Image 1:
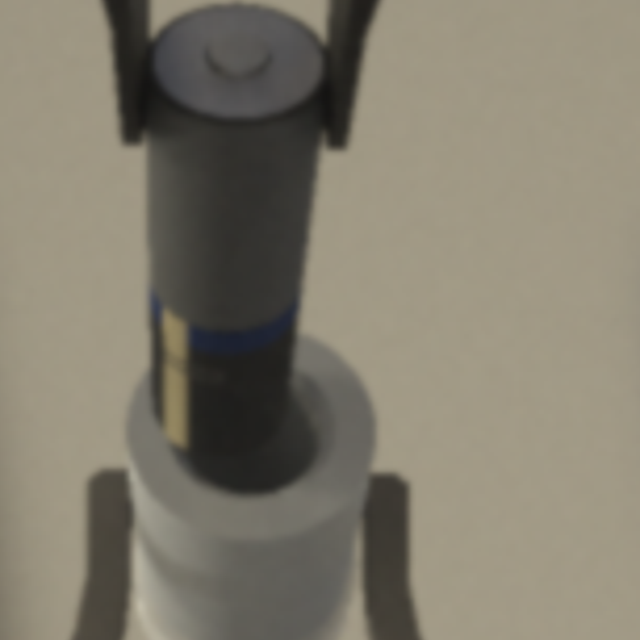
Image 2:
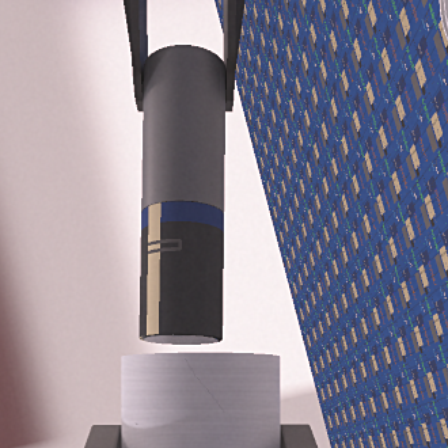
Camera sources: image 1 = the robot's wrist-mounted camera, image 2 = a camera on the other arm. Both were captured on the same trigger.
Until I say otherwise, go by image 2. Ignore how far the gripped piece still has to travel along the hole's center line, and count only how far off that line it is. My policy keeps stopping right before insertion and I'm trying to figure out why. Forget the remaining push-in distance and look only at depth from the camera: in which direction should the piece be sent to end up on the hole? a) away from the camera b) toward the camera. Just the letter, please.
b

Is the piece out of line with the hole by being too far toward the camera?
No

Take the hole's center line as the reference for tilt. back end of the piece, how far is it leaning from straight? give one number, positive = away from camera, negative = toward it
+2°

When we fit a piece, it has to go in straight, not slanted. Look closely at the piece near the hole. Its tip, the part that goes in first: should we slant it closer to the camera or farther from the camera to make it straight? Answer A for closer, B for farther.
B

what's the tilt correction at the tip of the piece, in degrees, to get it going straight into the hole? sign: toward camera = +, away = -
-2°

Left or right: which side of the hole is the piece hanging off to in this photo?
left

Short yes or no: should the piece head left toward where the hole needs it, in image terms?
No
